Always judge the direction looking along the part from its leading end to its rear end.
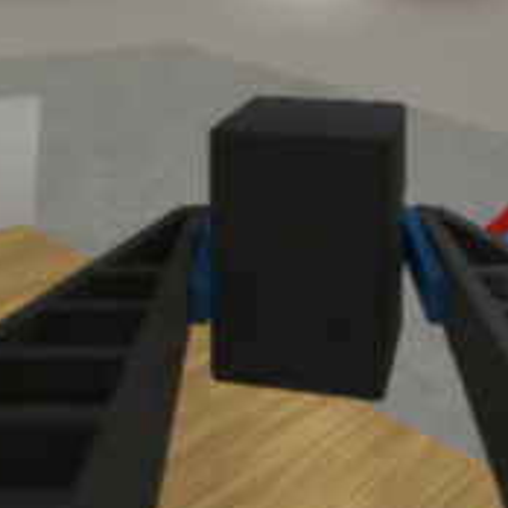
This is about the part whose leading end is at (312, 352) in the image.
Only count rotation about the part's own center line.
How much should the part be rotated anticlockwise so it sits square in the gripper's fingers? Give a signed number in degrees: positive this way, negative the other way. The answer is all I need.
-13.6

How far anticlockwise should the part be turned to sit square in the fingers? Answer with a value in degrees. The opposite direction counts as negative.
-13.6
